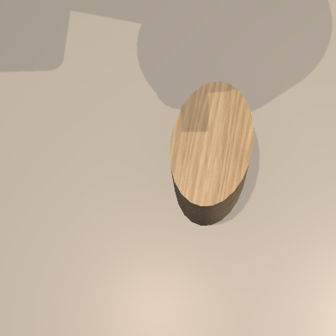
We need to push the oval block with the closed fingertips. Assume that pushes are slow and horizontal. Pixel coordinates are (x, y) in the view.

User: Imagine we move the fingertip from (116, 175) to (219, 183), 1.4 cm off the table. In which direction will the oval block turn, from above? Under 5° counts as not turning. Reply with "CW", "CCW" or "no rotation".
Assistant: CCW
